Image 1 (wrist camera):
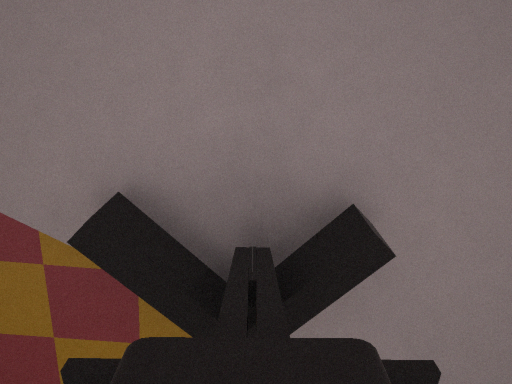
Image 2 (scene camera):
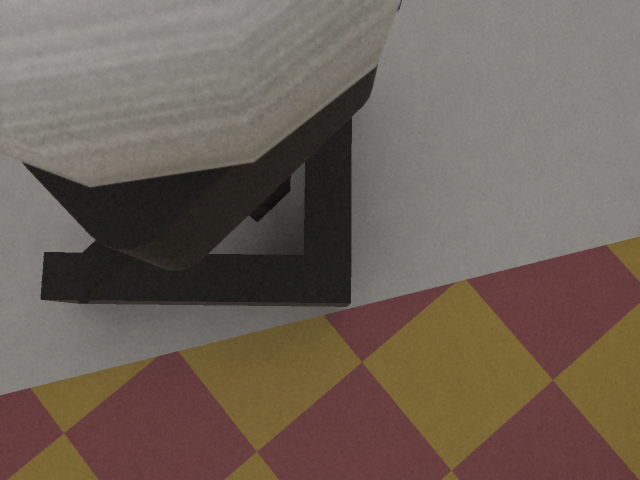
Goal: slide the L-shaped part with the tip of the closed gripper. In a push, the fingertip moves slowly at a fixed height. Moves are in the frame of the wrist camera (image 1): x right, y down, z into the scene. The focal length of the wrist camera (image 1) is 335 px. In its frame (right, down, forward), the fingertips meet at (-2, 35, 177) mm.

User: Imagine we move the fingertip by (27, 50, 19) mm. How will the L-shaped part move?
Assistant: It slides, and turns clockwise by about 25° (seen from above).

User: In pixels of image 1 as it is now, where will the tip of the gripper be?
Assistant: (298, 337)

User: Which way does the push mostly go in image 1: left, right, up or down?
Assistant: down
